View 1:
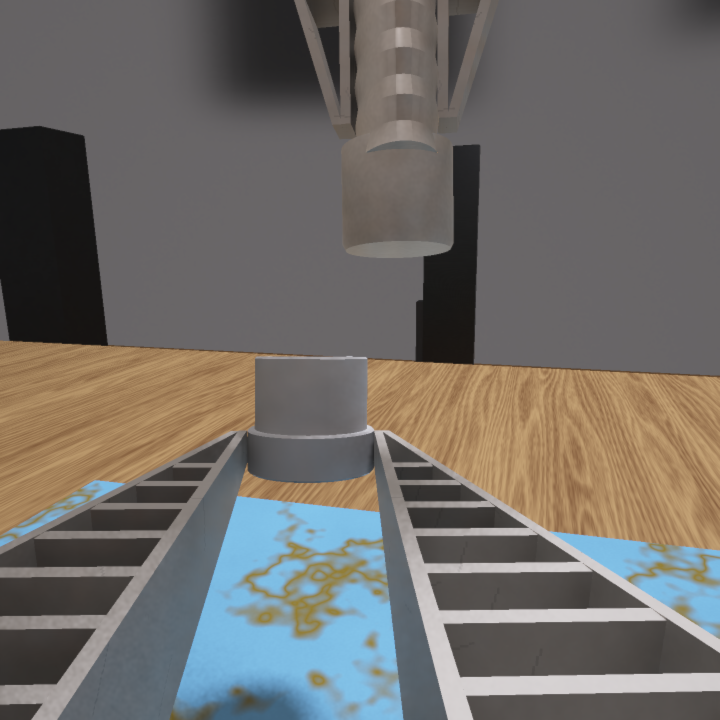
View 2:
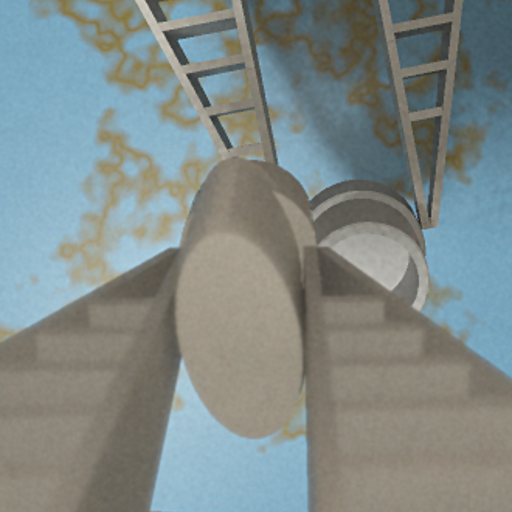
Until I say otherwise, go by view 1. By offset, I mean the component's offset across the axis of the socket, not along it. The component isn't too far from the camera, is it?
No, it isn't.

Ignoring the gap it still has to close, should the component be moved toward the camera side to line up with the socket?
No

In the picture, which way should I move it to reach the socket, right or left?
left
